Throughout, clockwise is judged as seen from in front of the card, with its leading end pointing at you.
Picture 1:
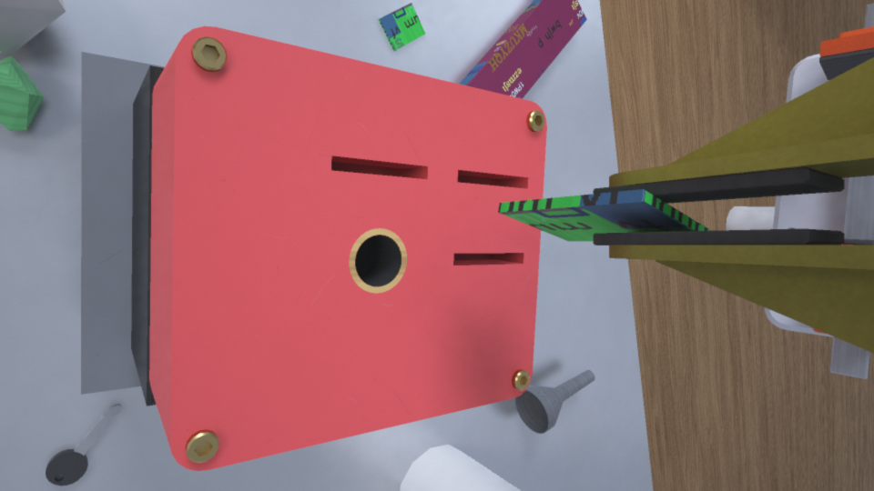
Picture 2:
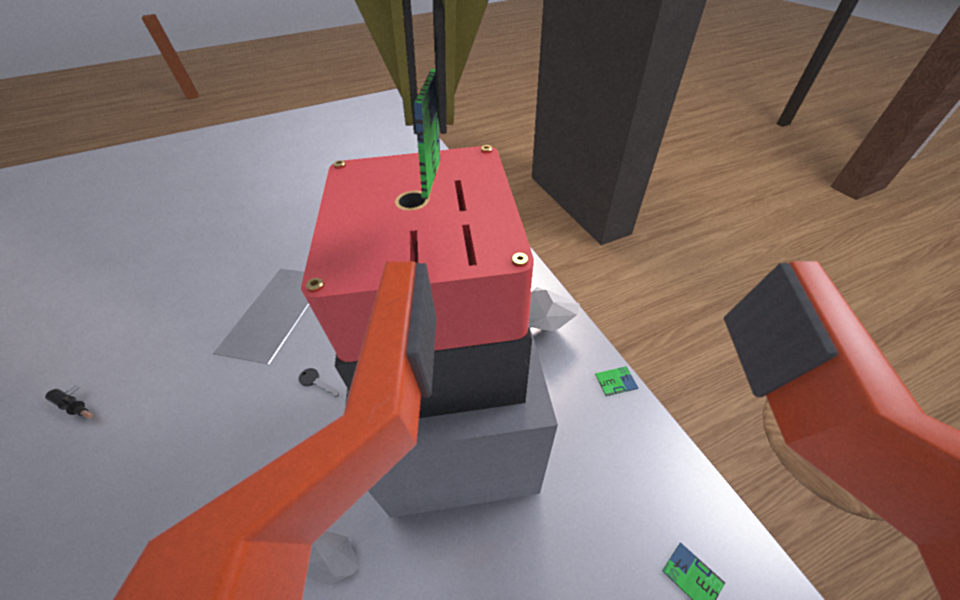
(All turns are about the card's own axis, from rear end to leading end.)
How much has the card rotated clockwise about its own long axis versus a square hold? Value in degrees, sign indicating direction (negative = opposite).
-14
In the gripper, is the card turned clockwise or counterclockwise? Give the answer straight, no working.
counterclockwise
